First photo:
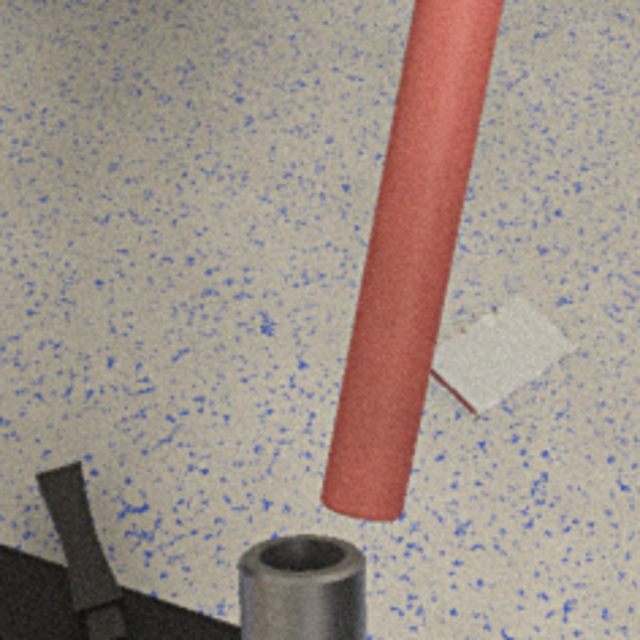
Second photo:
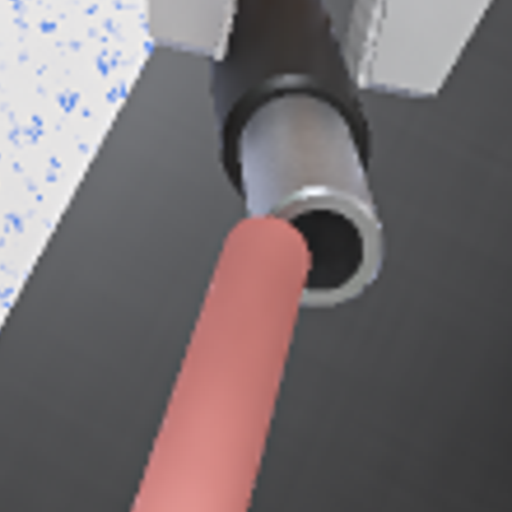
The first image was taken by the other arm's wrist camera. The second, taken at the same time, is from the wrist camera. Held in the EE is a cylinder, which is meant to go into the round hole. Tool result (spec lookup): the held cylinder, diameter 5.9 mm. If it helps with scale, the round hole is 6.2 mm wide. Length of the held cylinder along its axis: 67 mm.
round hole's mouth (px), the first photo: (302, 555)
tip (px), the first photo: (360, 511)
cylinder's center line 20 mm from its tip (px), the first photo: (415, 228)
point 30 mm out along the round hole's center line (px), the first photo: (290, 120)
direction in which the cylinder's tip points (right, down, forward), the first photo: [-0.19, 0.98, 0.09]
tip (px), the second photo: (267, 252)
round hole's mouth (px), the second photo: (320, 250)
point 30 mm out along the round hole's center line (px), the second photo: (377, 494)
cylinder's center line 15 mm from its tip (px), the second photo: (230, 376)
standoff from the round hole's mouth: 3 mm
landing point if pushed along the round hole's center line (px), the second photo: (263, 231)
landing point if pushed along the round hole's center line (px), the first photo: (360, 557)

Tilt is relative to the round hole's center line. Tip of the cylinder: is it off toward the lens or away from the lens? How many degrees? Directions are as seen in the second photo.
Toward the lens, 2°

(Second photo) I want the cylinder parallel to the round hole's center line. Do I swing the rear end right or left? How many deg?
14° right

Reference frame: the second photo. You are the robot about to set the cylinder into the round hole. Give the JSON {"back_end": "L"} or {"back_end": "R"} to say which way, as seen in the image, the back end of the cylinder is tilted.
{"back_end": "L"}

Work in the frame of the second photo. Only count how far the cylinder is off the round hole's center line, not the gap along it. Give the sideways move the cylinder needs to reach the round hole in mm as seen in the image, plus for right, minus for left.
+4 mm

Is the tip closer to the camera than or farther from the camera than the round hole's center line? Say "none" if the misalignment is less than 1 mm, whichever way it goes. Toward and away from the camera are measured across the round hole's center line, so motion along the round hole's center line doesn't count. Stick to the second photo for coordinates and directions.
closer

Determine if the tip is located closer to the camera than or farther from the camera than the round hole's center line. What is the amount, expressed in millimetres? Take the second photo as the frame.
2 mm closer

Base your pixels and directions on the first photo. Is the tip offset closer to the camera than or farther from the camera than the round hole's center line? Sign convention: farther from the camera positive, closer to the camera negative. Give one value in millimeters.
-1
